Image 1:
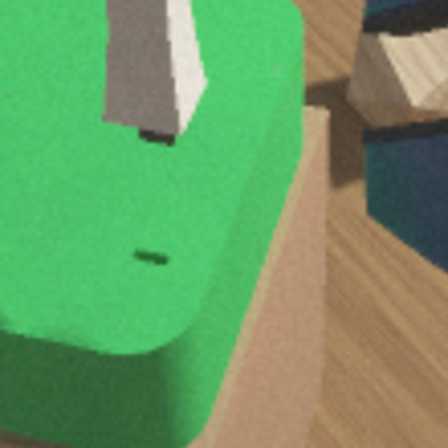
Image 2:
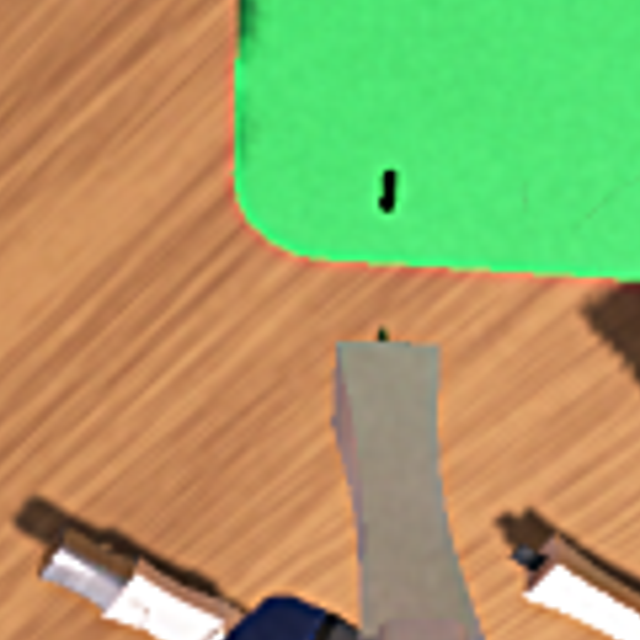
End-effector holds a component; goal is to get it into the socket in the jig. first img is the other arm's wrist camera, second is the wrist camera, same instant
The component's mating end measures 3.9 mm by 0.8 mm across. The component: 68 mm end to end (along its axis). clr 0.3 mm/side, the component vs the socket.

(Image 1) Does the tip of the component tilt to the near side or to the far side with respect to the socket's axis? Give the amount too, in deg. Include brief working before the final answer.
Tip at (157, 141)
10 mm back along its center line: (152, 63)
If it were straight, that would be at (148, 69)
The difference has a component of 5.7 px to the far side
At about 7.27 px/mm, that's 5.7 / 7.27 = 0.8 mm
Its tail end leans asin(0.8 / 10) = 5° that way, so its tip points to the near side
Final answer: 5 deg to the near side

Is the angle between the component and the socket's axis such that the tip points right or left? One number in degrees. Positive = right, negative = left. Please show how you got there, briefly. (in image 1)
Tip at (157, 141)
10 mm back along its center line: (152, 63)
If it were straight, that would be at (148, 69)
The difference has a component of 4.0 px right
At about 10.46 px/mm, that's 4.0 / 10.46 = 0.4 mm
Its tail end leans asin(0.4 / 10) = 2° that way, so its tip points left
Final answer: -2

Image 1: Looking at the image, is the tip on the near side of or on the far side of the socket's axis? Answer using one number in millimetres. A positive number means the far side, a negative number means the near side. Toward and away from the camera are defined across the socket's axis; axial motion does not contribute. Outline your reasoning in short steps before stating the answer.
Image 1: tip at (157, 141), socket at (149, 257)
Image 2: tip at (381, 346), socket at (388, 191)
Let g be the gap along the axis, d the offset away from image 1's camera, and s the offset to the right in image 1
s ≈ 2.4 mm
In image 1 it looks 11.5 mm out along the axis: 0.62 g + 0.78 d - 0.01 s = 11.5
In image 2 it looks 12.4 mm out along the axis: 0.51 g - 0.32 d + 0.8 s = 12.4
Solving: g = 19.9 mm, d = -1.0 mm
Final answer: -1.0

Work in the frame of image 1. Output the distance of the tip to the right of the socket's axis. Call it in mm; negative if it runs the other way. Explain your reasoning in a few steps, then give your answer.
Tip at (157, 141), socket at (149, 257)
Gap along the axis ≈ 19.9 mm
Pushed straight in, it lands at (171, 261)
Its miss has a component of 21.4 px right
Scale that way ≈ 8.88 px/mm
Offset = 21.4 / 8.88 = 2.4 mm
Final answer: 2.4

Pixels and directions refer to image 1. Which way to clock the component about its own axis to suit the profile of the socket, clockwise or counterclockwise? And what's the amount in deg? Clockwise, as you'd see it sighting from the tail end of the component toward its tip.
Can't tell exactly from this view: probably between 9 deg clockwise and 20 deg counterclockwise. A closer look or another angle would help.

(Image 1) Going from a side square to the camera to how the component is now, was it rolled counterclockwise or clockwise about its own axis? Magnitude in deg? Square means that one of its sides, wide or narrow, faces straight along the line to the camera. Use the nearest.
Hard to tell from this view: somewhere between 35 deg clockwise and 1 deg counterclockwise. I'd look again from closer, or from another side.
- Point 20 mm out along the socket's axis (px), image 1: (132, 135)
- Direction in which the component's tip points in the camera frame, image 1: [0.01, 0.69, 0.72]
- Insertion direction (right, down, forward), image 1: [0.04, 0.63, 0.78]
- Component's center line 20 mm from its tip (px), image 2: (398, 508)
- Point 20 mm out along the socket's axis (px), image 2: (382, 320)
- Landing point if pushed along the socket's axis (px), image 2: (386, 216)

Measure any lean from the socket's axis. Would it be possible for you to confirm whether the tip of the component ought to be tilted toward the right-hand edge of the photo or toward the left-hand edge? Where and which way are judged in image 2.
It ought to be tilted toward the right-hand edge.
